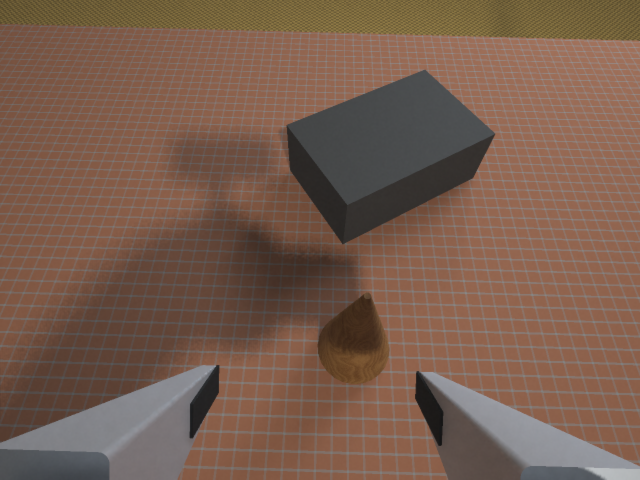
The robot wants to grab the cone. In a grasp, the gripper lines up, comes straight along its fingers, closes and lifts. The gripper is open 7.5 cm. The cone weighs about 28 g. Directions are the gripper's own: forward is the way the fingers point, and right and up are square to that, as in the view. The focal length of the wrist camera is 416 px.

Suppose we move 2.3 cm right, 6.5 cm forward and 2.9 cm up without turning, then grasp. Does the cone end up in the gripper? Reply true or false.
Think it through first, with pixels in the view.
Open fingertips: (293, 278) and (434, 283)
Their height above the table: 5.8 cm
Way in: clear.
The fingers overlap it by 3.0 cm from their tips.
Width at the pads: 0.7 cm
Once gripped, the pads press on it about 25° from head-on.
Weight: about 28 g
Center of mass: (356, 336)
The pads can hold that.
Answer: true

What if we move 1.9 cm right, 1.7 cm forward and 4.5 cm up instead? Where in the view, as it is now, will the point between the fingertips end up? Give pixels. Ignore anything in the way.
(366, 260)

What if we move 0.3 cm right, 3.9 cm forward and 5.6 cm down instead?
(320, 461)

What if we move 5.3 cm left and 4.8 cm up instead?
(180, 253)

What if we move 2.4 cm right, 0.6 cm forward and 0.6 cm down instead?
(376, 391)
